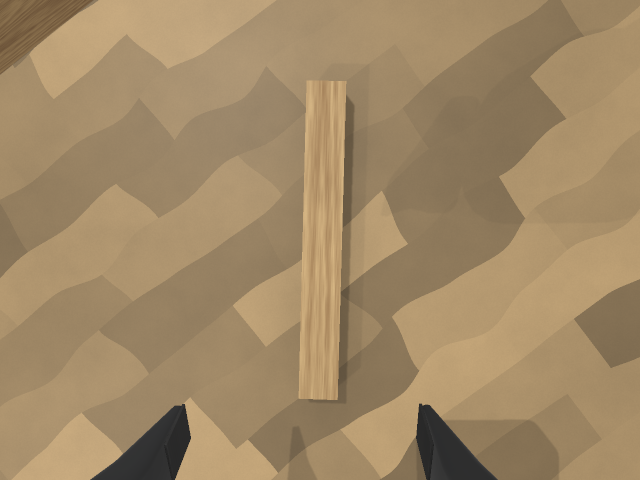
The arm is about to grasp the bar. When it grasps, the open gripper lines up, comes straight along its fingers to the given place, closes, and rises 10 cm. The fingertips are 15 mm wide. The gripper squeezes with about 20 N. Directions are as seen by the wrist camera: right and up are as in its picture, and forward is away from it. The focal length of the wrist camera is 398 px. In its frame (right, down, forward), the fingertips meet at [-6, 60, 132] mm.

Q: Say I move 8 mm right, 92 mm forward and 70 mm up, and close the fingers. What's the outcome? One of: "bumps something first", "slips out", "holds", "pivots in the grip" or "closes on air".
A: holds
